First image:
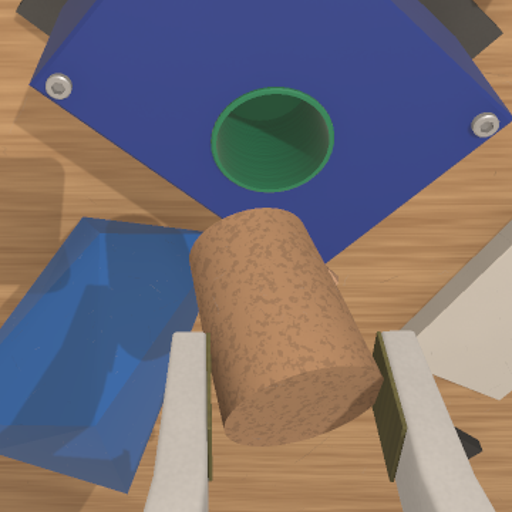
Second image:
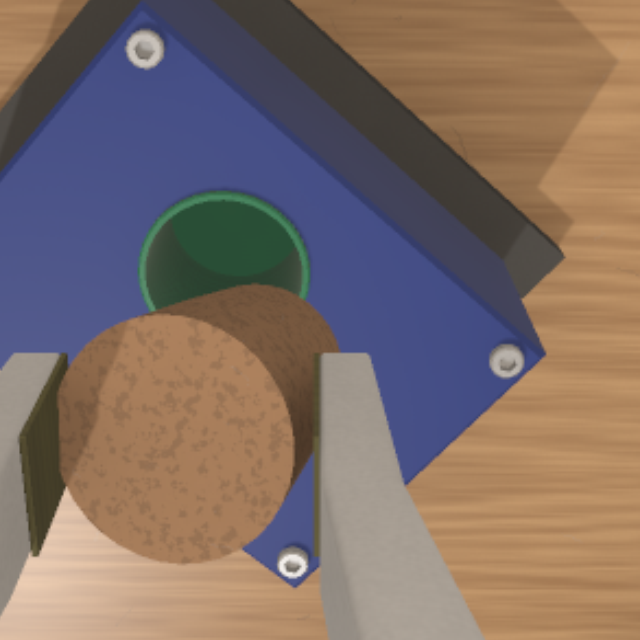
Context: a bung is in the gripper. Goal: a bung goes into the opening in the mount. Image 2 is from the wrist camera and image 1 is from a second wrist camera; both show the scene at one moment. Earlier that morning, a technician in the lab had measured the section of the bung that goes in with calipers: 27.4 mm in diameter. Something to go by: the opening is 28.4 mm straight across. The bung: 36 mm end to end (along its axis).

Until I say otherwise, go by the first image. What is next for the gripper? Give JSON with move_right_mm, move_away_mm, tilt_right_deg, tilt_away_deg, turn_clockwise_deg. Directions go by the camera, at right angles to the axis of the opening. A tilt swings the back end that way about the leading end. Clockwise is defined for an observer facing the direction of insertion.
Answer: {"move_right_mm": 8.4, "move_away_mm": 0.3, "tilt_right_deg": -12, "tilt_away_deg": -14, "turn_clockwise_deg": 0}
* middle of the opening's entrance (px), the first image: (272, 143)
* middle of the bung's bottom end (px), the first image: (247, 247)
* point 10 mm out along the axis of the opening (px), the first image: (275, 166)
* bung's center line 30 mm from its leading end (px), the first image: (293, 378)
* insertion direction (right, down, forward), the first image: [0.02, -0.58, 0.81]
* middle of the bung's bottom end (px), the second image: (259, 368)
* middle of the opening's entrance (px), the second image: (223, 275)
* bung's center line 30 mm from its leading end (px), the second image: (188, 426)
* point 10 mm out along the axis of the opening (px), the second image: (219, 296)
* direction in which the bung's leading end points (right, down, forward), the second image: [0.23, -0.13, 0.96]
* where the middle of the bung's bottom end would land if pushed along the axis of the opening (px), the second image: (270, 271)
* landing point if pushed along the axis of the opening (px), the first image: (239, 146)

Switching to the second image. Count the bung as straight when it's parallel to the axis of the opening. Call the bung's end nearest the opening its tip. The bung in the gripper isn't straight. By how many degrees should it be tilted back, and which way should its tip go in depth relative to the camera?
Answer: 10°, tip toward the camera

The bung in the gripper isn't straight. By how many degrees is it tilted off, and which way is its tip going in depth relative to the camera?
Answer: 10°, tip away from the camera
